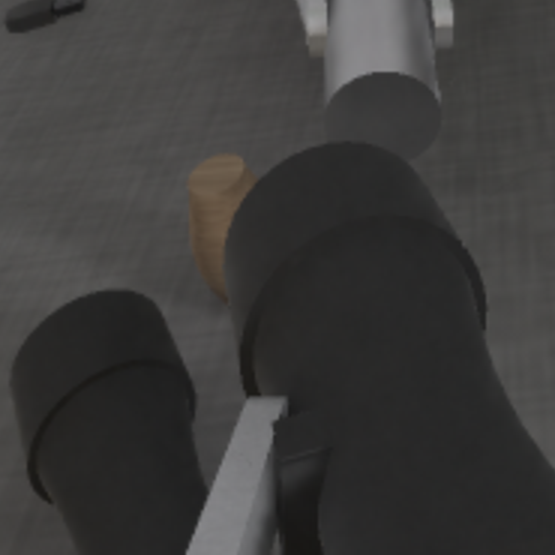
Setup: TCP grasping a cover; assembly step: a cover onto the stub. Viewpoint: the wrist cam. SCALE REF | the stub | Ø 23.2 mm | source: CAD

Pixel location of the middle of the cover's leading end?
(332,244)
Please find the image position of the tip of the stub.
(383,120)
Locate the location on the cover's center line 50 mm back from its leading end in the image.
(424,480)
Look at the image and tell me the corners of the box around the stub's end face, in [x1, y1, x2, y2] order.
[323, 71, 441, 167]
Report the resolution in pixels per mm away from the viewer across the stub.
4.1
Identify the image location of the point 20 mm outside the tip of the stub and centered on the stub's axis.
(386,195)
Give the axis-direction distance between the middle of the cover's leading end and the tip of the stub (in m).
0.0336 m
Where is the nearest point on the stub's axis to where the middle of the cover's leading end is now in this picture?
(390,255)
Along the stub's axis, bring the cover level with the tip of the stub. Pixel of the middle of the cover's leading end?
(335,110)
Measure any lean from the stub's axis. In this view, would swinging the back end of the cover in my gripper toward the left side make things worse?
No
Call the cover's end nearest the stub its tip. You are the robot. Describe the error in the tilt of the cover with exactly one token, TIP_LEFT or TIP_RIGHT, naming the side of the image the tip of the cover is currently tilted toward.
TIP_LEFT
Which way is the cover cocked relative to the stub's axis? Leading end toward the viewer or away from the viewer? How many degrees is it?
away, 15 degrees
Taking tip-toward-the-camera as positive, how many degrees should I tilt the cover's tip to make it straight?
15 degrees
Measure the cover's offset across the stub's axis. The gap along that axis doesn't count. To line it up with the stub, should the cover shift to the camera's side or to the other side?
the other side
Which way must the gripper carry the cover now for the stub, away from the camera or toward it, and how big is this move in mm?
Away from the camera, 3.0 mm.
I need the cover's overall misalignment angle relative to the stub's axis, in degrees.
20 degrees
